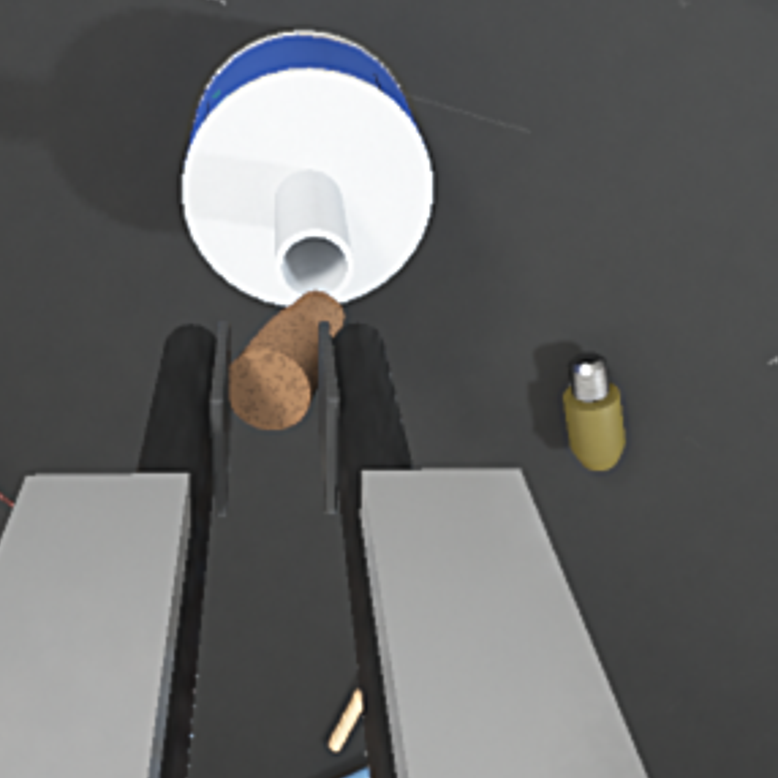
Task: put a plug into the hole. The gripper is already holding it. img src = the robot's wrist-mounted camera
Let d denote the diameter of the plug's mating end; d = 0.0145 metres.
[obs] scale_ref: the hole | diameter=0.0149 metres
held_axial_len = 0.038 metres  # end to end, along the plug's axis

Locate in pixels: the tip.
[317, 315]
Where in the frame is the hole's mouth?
[314, 266]
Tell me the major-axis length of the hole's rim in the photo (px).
67
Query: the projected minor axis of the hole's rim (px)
61
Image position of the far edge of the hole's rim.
[316, 296]
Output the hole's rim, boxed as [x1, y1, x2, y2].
[280, 235, 348, 297]
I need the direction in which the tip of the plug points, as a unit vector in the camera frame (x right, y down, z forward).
[0.22, -0.36, 0.91]
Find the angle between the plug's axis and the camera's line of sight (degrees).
24.1
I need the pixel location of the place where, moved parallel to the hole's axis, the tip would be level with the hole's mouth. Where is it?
[314, 275]
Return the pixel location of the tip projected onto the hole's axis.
[317, 306]
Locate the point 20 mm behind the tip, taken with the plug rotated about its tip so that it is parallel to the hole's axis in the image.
[321, 363]
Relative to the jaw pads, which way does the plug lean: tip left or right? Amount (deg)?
15.5 deg right
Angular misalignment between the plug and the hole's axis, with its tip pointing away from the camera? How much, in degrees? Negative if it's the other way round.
8.0
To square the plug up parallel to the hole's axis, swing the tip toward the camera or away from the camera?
toward
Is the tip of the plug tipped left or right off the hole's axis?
right
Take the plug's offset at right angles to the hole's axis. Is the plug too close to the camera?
No.
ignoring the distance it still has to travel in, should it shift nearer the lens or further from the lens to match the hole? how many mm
nearer the lens, 2 mm
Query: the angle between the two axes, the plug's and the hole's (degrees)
16.8
